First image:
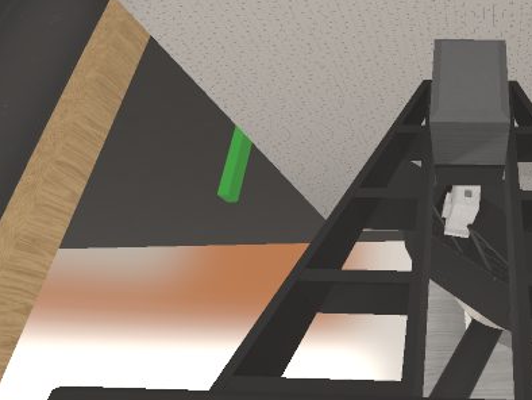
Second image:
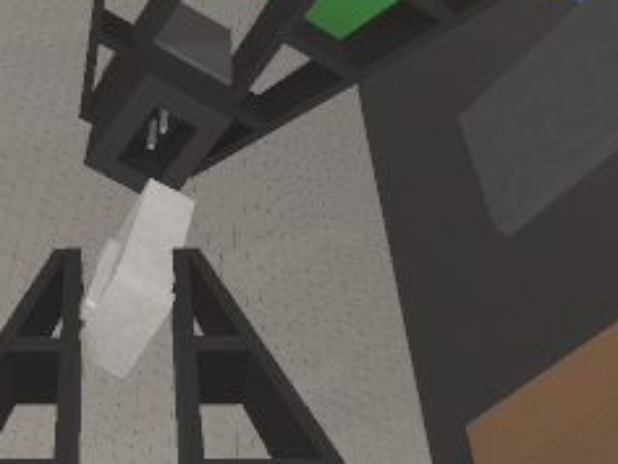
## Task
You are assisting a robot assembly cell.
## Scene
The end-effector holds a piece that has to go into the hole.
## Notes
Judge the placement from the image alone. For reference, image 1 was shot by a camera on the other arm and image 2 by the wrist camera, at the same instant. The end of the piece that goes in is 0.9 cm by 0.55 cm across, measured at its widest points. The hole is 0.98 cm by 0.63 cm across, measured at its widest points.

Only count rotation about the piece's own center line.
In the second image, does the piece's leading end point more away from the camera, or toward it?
away
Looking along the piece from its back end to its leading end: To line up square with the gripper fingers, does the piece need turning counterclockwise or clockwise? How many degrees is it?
counterclockwise, 26°
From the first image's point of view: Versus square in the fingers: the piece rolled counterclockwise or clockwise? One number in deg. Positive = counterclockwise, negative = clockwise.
+26
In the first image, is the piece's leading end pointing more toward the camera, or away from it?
toward
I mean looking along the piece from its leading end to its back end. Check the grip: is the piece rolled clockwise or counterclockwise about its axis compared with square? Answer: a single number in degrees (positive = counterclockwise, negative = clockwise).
+26
